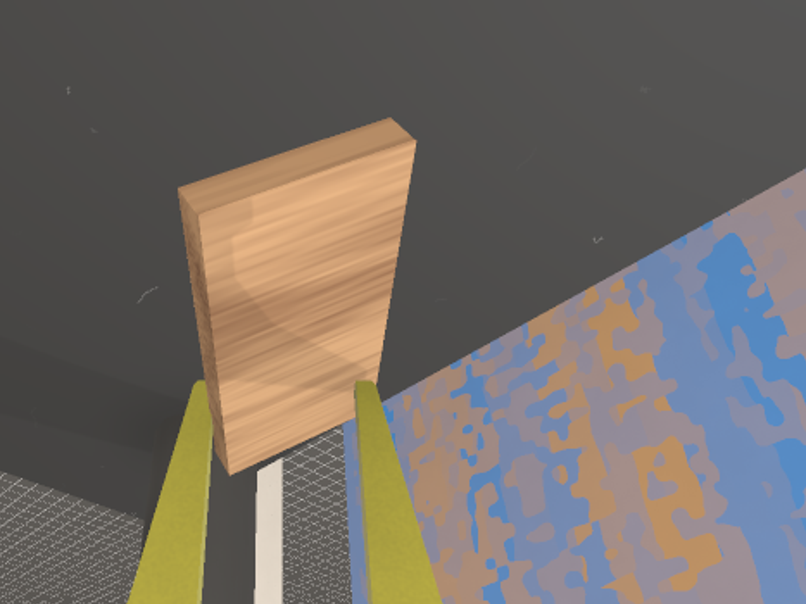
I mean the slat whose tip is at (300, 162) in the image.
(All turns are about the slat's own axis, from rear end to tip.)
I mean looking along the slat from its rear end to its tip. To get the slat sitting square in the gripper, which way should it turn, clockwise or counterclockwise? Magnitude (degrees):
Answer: 28.8° counterclockwise

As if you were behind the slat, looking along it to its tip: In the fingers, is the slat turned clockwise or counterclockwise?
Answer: Clockwise
